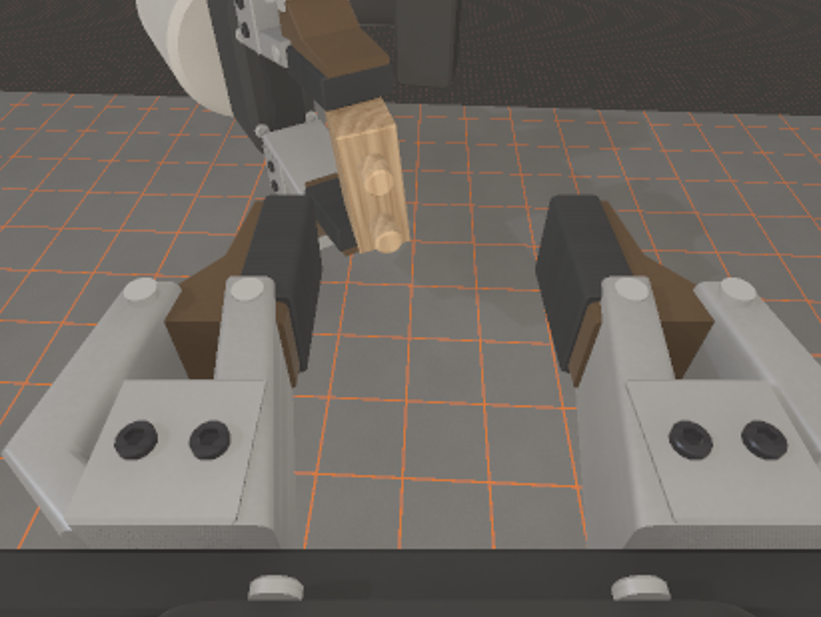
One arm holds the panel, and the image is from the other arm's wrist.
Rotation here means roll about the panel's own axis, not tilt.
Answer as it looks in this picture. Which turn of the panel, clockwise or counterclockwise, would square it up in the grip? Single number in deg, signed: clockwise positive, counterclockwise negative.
5.6
